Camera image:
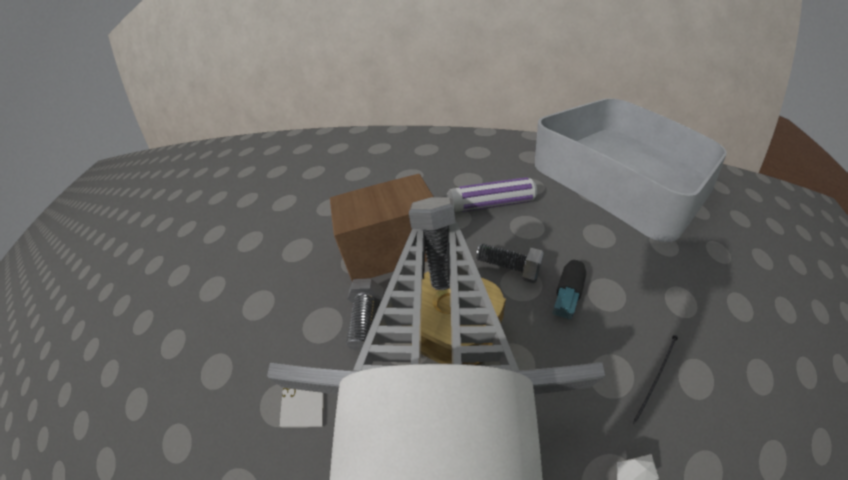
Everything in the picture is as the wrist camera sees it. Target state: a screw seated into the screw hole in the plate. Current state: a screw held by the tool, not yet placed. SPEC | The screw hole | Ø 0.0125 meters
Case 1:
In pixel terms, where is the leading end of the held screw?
[443, 284]
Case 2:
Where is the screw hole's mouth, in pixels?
[449, 300]
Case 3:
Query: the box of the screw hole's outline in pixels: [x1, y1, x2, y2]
[436, 290, 461, 310]
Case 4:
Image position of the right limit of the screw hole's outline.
[461, 299]
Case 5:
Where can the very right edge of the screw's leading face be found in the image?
[455, 282]
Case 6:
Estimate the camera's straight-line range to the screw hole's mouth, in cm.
16.0 cm
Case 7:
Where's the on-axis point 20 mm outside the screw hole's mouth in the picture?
[446, 273]
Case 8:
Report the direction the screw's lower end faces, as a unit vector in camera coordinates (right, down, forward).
[0.14, 0.92, 0.37]
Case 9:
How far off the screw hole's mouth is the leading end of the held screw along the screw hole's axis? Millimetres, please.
9.2 mm
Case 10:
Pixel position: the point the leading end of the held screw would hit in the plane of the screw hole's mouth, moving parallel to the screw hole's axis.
[444, 296]
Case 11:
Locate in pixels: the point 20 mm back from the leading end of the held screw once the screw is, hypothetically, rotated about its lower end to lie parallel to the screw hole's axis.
[440, 254]
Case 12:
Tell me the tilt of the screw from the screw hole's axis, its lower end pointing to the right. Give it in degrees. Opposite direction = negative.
2.6
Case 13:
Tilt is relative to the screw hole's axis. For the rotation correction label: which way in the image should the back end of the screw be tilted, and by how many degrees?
Right, 2.6°
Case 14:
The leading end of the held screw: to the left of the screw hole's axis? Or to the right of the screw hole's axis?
left
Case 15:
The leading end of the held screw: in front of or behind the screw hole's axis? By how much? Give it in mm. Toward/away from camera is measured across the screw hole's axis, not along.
2.8 mm behind
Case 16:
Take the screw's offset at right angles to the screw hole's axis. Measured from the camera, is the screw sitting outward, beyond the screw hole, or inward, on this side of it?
Outward
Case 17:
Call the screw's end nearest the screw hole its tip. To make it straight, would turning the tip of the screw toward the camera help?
No
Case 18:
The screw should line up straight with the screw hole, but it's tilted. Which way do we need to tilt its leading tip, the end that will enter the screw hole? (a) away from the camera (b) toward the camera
a
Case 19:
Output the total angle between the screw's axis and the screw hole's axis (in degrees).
20.3
